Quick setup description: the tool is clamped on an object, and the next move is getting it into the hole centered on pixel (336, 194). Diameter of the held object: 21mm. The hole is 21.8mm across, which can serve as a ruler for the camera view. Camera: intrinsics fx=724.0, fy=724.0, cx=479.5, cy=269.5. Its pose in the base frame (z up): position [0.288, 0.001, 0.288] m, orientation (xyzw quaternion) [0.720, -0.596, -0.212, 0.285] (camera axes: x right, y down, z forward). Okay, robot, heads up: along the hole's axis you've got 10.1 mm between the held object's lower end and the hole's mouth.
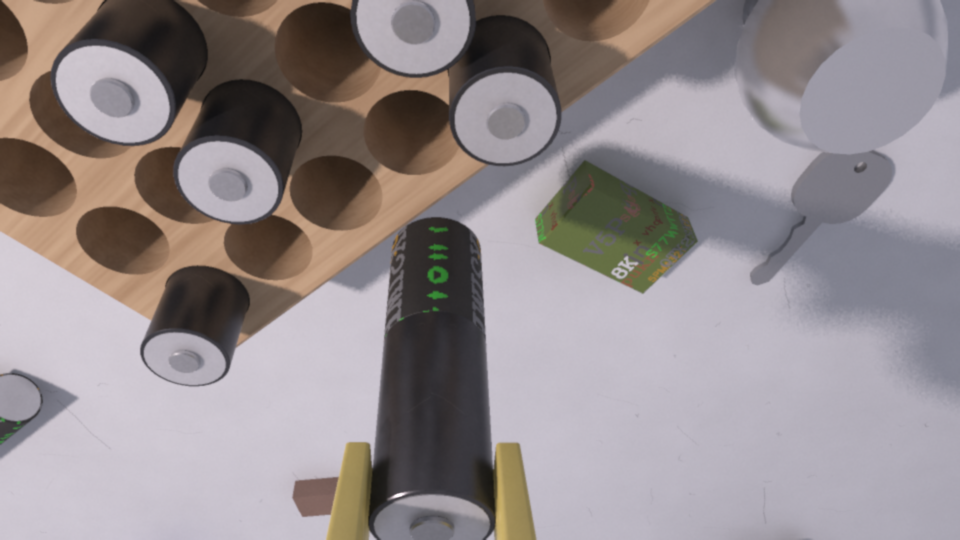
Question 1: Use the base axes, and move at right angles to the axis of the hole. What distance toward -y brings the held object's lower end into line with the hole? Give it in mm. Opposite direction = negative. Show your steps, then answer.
Move to the right ≈ -24.7 mm, along [0.04, -1.00, 0.00]
Move further from the camera ≈ -5.8 mm, along [-1.00, -0.04, 0.00]
y: -24.7 × -1.0 + -5.8 × -0.04 = 24.9 mm
Final answer: -24.9
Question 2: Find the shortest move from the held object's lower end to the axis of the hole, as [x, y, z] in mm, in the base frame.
[4.9, 24.9, 0.0]
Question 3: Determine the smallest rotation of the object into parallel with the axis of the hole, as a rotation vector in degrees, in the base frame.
[0, 0, 0]
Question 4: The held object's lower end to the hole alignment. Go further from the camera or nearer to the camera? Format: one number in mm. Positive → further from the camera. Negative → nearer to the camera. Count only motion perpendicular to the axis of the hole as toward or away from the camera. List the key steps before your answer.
Leading end at (436, 251), hole at (336, 194)
Gap along the axis ≈ 10.1 mm
Pushed straight in, it lands at (437, 224)
Its miss has a component of 19.1 px further from the camera
Scale that way ≈ 3.31 px/mm
Offset = 19.1 / 3.31 = 5.8 mm
Final answer: -5.8
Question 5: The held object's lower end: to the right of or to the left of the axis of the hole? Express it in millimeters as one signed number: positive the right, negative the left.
24.7
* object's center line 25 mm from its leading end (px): (435, 327)
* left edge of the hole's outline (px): (289, 189)
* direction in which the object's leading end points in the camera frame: [-0.03, -0.66, 0.75]
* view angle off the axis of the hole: 36°
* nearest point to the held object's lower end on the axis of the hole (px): (331, 220)
